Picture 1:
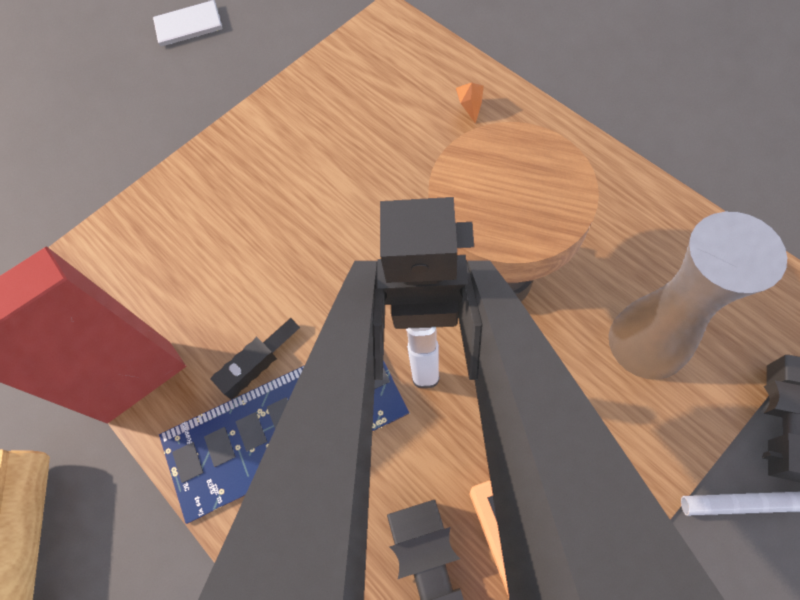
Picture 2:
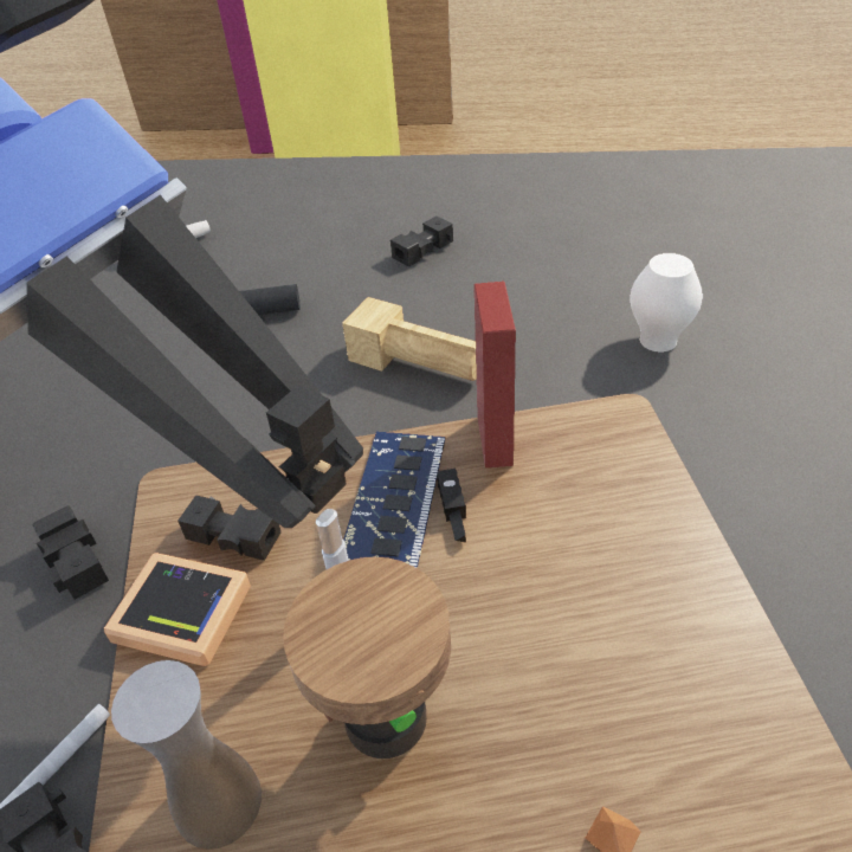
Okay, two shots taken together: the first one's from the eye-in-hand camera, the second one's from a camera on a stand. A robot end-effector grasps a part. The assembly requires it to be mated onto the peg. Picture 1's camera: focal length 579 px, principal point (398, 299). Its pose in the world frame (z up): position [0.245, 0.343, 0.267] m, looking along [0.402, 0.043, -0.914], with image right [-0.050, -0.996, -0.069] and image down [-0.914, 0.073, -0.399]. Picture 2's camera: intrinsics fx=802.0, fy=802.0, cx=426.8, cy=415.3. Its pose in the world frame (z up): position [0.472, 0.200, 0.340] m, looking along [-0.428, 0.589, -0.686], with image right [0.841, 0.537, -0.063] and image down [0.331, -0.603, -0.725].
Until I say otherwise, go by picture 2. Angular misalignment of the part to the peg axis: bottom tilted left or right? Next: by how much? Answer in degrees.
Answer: 1° left
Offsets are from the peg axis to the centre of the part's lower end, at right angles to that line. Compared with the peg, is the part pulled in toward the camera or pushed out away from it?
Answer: Pulled in
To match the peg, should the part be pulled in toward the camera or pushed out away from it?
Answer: Pushed out
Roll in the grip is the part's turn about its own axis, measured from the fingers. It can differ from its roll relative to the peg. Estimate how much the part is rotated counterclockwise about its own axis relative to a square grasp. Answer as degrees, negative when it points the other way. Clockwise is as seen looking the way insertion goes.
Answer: 1
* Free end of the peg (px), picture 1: (421, 324)
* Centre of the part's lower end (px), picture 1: (424, 303)
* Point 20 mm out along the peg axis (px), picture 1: (418, 300)
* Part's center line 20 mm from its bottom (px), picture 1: (422, 274)
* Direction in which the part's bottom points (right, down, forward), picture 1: [0.08, 0.40, 0.91]
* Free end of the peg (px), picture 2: (325, 515)
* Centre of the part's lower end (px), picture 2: (317, 491)
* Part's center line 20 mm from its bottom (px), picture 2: (309, 455)
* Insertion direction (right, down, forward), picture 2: [0.06, 0.73, 0.69]
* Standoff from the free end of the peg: 17 mm
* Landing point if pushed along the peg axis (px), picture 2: (323, 518)
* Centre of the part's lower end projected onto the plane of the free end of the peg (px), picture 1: (426, 324)
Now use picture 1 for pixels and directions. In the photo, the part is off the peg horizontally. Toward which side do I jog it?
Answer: The left side
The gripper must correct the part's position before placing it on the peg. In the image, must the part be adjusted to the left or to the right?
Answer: To the left
